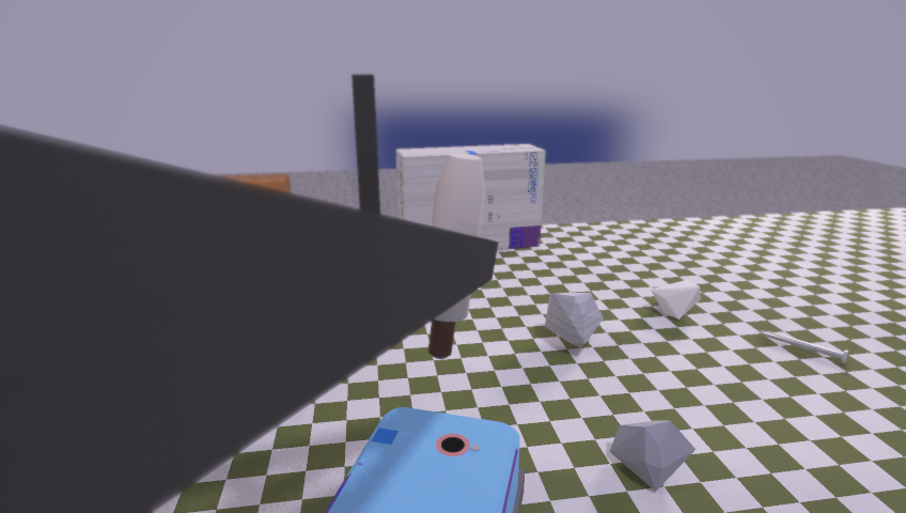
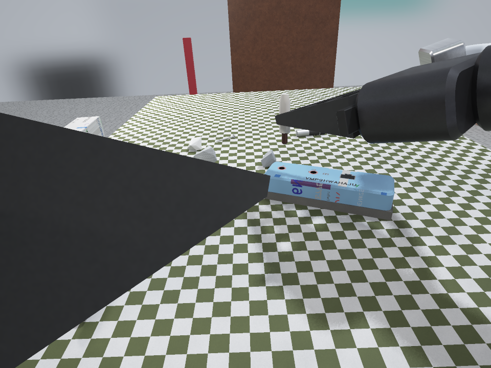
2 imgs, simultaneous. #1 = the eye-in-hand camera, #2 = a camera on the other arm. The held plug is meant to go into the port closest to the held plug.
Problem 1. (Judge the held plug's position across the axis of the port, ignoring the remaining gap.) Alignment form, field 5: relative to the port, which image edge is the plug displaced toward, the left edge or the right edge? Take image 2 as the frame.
Right edge
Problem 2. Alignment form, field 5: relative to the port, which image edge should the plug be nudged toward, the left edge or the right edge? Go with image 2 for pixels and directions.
Left edge
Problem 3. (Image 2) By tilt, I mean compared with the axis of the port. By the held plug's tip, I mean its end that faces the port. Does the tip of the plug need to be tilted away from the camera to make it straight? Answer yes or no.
yes
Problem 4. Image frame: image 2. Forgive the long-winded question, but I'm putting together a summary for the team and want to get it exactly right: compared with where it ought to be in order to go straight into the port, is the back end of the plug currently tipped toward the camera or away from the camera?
Away
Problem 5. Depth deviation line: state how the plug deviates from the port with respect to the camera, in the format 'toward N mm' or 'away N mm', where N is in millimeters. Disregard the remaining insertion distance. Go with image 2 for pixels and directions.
toward 3.2 mm
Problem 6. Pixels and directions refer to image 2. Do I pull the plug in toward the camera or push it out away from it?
Push it out away from the camera, 3.2 mm.
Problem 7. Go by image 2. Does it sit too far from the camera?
No.
